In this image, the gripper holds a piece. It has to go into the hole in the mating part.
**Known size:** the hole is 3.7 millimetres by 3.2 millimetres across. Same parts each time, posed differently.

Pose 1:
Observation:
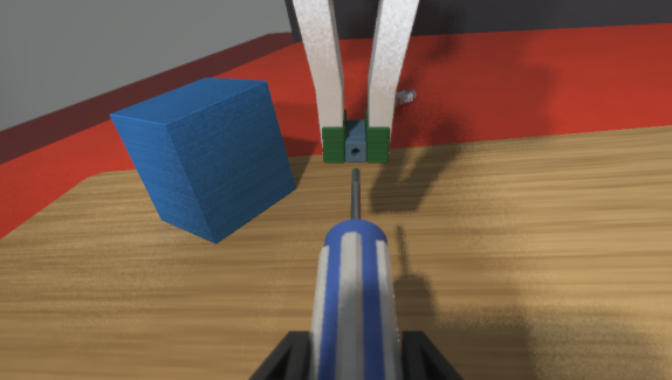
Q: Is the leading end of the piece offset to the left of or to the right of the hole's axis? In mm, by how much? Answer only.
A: 0.0 mm
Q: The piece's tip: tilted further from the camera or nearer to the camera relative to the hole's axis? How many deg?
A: 0°

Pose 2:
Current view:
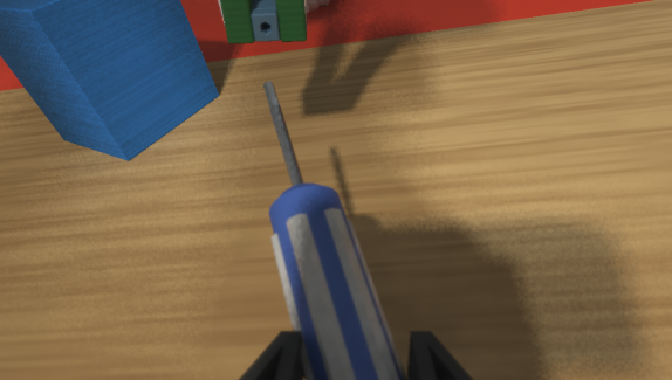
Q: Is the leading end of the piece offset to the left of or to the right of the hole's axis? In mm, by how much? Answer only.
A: Right, 1.8 mm
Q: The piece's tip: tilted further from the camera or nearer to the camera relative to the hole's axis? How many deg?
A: Nearer, 14°

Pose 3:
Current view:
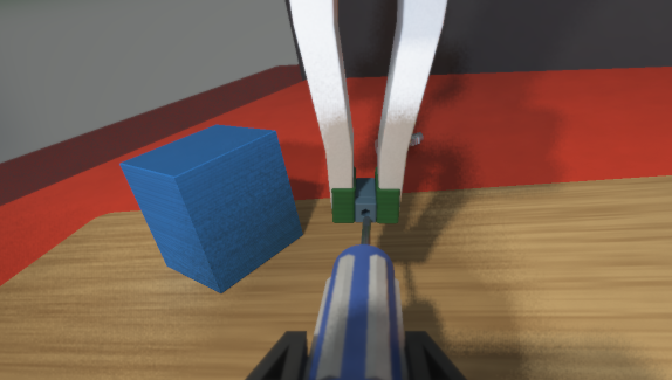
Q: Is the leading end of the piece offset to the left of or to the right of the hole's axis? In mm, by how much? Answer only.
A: Right, 0.5 mm
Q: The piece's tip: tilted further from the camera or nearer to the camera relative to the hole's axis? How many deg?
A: Further, 10°

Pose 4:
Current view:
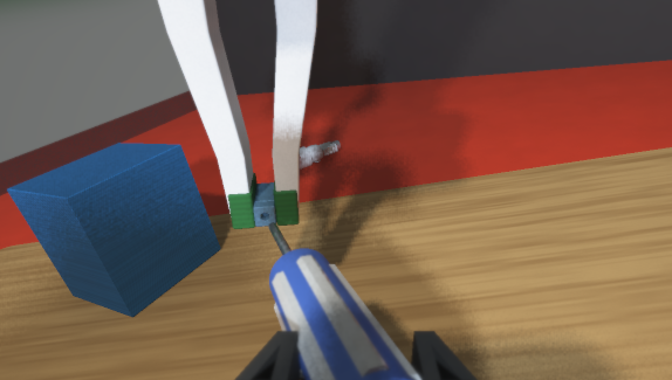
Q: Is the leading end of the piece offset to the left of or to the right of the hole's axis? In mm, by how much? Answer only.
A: Right, 3.0 mm
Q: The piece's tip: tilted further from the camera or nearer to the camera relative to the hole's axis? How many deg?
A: Further, 10°

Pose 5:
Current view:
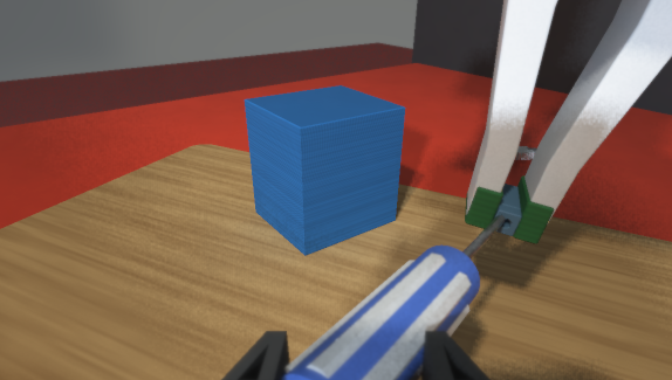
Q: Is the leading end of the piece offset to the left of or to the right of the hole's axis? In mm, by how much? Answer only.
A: Left, 1.4 mm
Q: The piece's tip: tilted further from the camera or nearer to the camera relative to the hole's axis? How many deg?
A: Further, 9°

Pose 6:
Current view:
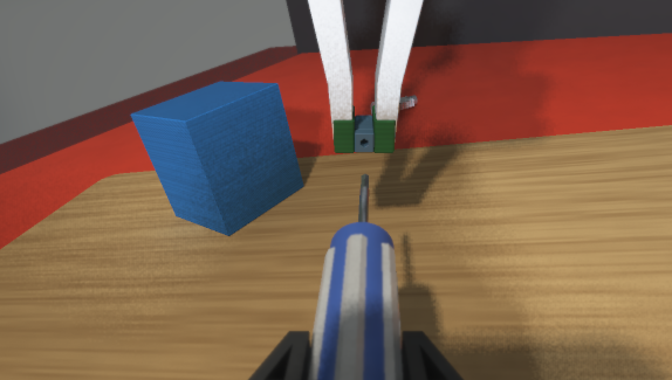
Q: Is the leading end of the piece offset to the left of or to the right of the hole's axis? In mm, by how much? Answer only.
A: Left, 0.2 mm
